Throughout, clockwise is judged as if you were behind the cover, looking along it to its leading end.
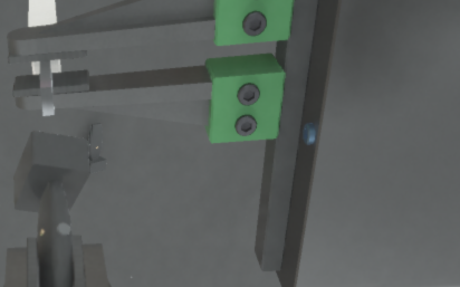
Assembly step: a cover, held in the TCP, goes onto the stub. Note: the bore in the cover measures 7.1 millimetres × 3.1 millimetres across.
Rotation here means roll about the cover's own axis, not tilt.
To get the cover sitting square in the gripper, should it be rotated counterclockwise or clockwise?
Counterclockwise

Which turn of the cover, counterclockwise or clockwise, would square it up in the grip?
Counterclockwise
